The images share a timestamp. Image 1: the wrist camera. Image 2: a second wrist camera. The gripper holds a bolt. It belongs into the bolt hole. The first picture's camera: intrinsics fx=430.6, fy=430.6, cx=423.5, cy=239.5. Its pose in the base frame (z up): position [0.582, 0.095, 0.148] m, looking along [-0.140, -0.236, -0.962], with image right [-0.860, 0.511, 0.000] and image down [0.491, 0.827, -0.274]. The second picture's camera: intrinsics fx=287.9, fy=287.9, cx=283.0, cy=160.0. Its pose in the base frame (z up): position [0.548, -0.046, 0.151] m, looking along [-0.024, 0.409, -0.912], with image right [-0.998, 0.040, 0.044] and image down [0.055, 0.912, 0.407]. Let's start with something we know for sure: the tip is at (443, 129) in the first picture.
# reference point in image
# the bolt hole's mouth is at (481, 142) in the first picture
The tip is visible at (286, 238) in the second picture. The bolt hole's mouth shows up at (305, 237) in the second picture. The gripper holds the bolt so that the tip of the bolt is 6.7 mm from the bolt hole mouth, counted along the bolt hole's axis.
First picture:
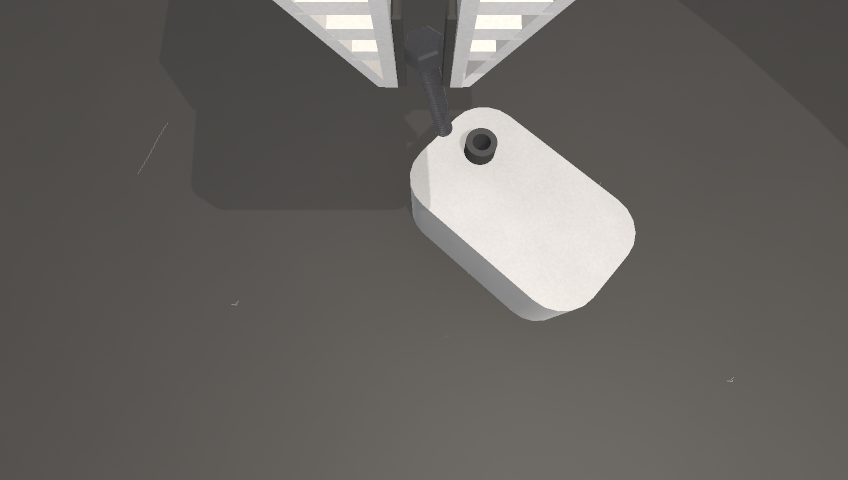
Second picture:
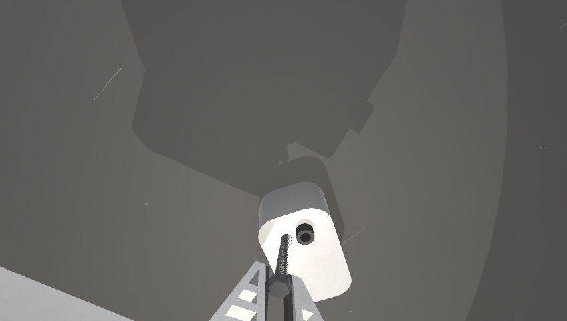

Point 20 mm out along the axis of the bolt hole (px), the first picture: (492, 102)
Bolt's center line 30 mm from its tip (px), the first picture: (425, 54)
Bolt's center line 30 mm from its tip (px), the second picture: (279, 282)
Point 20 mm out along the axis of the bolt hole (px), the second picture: (310, 267)
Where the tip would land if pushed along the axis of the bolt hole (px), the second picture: (285, 229)
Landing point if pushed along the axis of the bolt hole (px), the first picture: (442, 141)
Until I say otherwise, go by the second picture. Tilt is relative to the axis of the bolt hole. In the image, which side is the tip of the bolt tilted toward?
Right
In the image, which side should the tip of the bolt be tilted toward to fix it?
Left
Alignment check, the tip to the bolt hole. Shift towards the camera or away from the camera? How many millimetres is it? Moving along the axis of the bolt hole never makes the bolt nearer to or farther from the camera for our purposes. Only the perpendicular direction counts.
Away, 6.8 mm
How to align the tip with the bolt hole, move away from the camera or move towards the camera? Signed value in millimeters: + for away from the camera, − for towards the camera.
+6.8
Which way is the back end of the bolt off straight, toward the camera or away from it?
Toward the camera, by 7.1°.
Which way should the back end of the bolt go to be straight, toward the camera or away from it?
Away from the camera, by 7.1°.
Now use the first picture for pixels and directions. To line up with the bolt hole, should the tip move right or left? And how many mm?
Right, 11.3 mm
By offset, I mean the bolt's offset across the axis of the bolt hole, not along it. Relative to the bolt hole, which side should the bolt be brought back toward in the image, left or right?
Right
